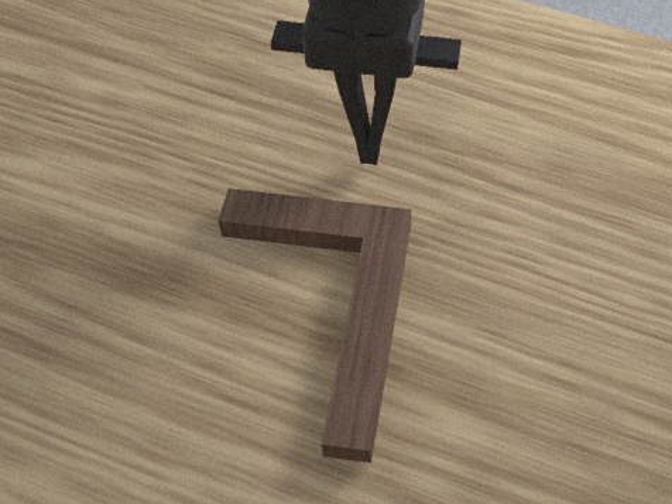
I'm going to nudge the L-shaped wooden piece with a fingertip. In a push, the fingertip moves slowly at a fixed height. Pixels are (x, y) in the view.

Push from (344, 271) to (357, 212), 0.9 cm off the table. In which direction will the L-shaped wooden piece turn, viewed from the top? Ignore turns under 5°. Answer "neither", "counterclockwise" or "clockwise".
neither
